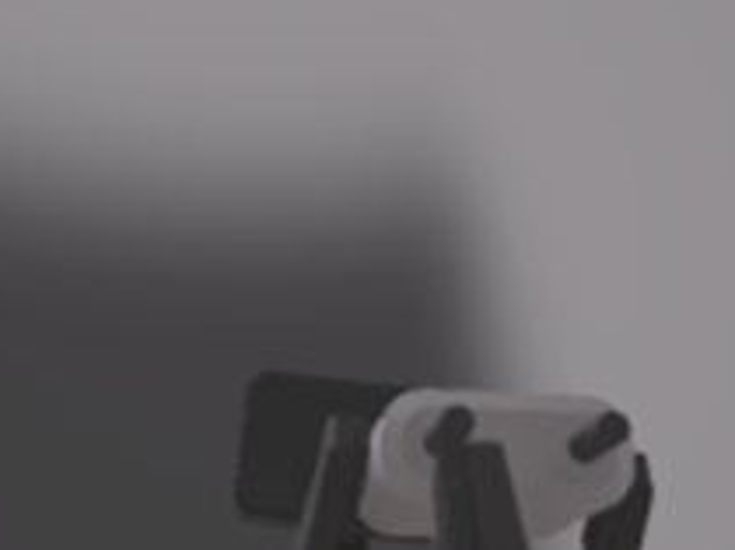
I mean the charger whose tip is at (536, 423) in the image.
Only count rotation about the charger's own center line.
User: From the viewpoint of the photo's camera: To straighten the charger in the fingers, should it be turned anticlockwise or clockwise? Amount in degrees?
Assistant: 5 deg clockwise

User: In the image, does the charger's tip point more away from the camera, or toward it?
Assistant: toward

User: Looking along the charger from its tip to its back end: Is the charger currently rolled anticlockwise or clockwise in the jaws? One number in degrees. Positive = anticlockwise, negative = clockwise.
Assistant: 5

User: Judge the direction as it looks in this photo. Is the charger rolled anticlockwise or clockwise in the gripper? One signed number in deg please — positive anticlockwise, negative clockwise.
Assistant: 5

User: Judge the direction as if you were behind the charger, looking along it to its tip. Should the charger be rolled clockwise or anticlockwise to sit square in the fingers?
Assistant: anticlockwise
